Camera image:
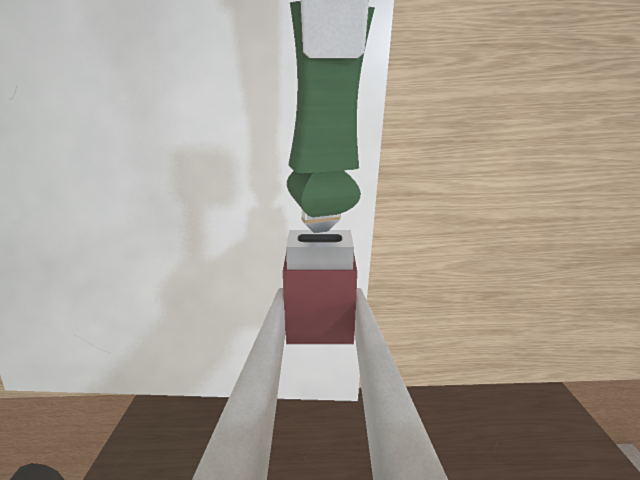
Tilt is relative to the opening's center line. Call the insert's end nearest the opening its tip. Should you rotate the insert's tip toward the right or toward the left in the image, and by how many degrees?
Toward the right, 3°
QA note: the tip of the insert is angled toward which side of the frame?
Left
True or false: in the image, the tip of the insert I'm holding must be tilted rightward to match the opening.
True
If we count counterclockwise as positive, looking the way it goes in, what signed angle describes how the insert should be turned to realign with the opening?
-21°
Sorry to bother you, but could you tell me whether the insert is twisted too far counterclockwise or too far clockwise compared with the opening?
Counterclockwise
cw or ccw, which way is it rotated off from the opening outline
ccw
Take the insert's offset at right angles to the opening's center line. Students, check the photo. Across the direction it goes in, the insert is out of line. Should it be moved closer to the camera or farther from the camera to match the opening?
Closer
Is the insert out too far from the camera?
Yes
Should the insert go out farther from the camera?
No
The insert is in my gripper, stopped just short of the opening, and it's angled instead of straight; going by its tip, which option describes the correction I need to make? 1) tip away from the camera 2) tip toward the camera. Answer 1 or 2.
2
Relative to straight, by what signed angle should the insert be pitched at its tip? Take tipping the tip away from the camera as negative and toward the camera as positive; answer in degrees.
+3°
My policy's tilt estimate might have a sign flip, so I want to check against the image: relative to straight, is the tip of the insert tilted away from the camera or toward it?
The tip is tilted away from the camera.
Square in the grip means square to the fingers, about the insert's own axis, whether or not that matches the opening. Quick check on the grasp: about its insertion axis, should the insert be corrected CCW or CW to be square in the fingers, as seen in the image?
CW
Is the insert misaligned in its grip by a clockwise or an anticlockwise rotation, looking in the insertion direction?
Anticlockwise
